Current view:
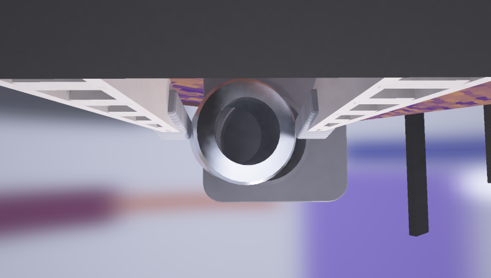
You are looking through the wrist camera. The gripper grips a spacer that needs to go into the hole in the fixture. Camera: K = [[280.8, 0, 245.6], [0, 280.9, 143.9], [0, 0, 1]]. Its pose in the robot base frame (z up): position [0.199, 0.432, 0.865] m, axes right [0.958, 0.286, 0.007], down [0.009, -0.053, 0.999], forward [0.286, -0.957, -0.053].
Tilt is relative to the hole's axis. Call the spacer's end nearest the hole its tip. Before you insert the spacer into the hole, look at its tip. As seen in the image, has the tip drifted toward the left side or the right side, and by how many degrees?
The left side, 14 degrees
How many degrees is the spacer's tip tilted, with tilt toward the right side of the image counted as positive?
-14°
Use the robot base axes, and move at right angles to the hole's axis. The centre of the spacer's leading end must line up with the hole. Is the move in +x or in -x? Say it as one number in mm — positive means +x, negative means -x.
11.3
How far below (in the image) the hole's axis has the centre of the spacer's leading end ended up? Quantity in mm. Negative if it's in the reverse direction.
-0.4
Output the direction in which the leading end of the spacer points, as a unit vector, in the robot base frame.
[0.03, -1.00, -0.01]
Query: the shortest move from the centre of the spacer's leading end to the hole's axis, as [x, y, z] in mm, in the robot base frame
[11.3, 3.3, 0.5]
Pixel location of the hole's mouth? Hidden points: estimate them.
(263, 137)
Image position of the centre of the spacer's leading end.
(234, 135)
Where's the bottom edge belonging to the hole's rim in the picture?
(263, 181)
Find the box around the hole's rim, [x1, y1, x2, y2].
[220, 95, 305, 180]
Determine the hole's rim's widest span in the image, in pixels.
86 px
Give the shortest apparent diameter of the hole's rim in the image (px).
85 px
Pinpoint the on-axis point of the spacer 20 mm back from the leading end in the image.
(247, 131)
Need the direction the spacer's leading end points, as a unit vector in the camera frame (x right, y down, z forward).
[-0.26, 0.04, 0.97]
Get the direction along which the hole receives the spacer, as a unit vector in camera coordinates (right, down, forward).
[-0.01, 0.05, 1.00]
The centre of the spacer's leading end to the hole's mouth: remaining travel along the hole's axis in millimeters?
Can't tell exactly from nearly end-on: probably 0 to 10 mm. A side view would help.
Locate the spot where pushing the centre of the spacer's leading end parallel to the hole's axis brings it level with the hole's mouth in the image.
(235, 136)
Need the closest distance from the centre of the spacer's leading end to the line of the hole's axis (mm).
11.8 mm
